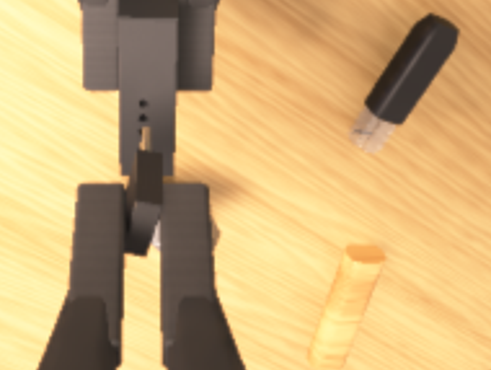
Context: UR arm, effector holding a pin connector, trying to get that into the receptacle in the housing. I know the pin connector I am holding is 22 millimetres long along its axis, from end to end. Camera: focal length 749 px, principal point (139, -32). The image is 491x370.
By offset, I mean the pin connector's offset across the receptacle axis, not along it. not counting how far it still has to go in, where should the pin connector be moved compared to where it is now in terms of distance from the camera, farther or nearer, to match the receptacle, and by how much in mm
farther, 2 mm
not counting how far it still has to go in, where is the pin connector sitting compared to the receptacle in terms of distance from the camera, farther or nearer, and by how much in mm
nearer, 2 mm
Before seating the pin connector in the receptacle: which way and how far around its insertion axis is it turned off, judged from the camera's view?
clockwise 13°
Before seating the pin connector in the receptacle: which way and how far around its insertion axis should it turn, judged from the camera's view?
counterclockwise 13°
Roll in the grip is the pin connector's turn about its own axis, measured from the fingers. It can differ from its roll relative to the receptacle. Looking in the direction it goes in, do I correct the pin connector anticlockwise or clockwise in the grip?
anticlockwise
